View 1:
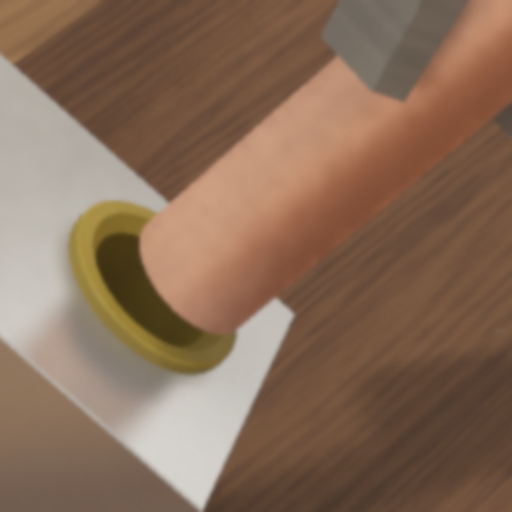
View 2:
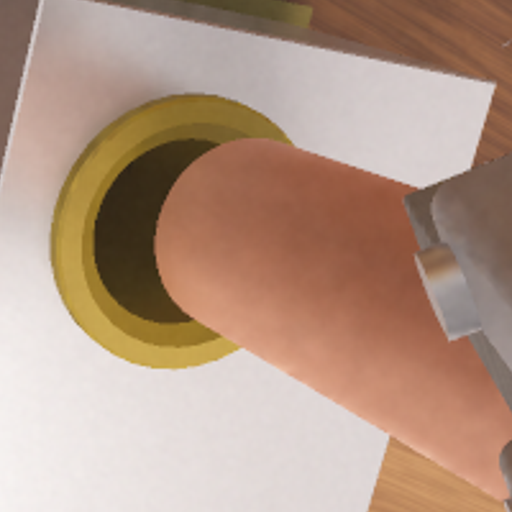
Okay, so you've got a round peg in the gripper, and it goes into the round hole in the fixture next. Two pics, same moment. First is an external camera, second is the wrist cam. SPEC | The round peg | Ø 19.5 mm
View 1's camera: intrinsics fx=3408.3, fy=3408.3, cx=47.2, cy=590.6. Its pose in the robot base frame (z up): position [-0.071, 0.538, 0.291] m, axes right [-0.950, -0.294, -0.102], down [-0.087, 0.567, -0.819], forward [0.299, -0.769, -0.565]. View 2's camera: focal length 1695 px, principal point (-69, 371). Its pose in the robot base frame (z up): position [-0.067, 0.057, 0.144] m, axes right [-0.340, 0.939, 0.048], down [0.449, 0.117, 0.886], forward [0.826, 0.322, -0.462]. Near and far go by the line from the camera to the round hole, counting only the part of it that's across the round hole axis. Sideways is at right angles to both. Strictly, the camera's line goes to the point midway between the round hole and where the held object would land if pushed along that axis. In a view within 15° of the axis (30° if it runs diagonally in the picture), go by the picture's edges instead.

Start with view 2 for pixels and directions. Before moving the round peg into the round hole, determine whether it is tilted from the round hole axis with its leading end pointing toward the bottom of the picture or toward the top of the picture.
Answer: down
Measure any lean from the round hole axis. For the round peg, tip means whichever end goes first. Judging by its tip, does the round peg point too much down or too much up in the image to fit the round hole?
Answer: down
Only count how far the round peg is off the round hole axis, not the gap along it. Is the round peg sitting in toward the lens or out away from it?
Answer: out
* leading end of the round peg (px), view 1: (193, 275)
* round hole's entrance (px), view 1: (159, 281)
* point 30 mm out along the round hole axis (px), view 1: (294, 154)
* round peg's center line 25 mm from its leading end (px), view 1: (312, 173)
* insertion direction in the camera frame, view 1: [-0.59, 0.52, 0.61]
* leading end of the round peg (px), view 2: (245, 235)
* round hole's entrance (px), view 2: (189, 237)
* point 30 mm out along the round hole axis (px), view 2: (331, 321)
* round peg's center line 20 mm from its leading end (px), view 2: (346, 281)
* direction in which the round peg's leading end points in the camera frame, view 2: [-0.28, -0.28, 0.92]
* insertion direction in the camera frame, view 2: [-0.27, -0.32, 0.91]
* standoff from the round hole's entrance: 6.2 mm
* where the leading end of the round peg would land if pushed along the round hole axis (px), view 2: (218, 220)
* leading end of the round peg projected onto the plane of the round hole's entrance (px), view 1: (166, 301)
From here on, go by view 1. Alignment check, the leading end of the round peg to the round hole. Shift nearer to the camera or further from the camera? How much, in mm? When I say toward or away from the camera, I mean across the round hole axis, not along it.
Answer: 2.3 mm further
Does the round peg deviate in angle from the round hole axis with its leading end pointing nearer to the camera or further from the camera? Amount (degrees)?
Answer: 0 degrees
